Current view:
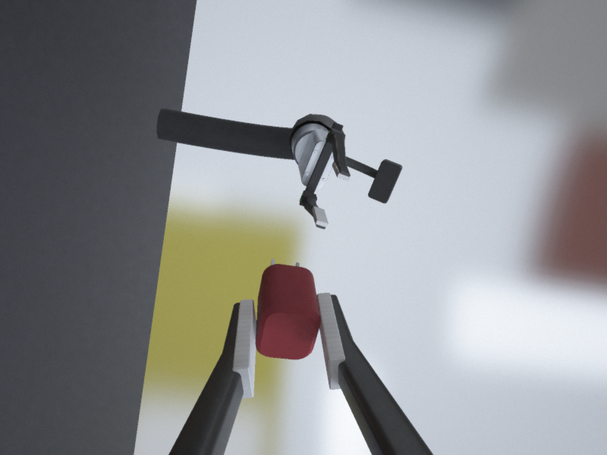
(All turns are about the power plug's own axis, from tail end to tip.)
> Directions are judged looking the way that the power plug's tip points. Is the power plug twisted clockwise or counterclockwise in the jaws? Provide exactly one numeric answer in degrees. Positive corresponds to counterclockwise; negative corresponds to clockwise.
-14.6

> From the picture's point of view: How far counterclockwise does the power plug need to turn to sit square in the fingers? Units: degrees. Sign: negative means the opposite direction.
+14.6
